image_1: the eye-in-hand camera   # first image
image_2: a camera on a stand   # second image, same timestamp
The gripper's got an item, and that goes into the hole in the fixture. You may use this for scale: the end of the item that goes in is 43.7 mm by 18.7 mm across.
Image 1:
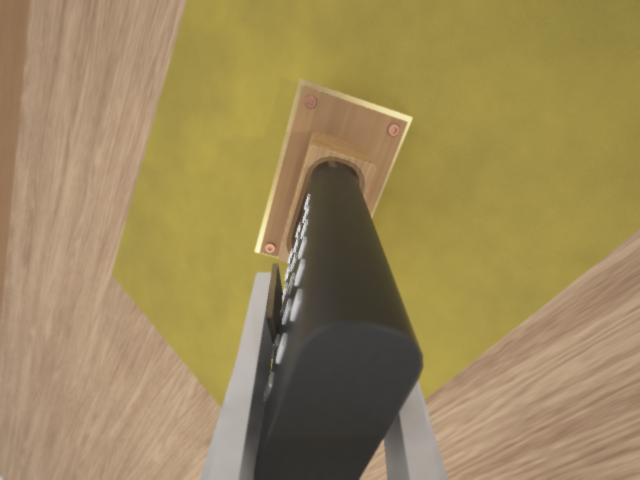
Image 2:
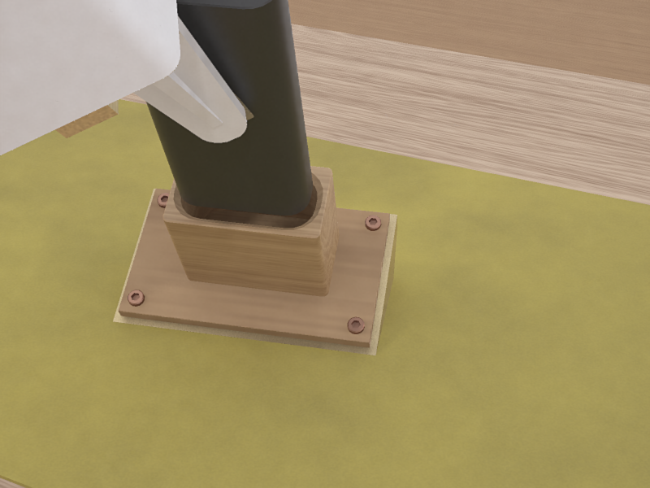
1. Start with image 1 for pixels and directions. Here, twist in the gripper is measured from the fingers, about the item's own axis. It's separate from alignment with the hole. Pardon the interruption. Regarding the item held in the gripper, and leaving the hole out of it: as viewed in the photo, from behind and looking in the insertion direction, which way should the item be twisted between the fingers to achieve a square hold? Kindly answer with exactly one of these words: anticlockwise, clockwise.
anticlockwise

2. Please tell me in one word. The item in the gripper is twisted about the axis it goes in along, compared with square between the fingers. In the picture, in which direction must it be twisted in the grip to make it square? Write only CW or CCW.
CCW
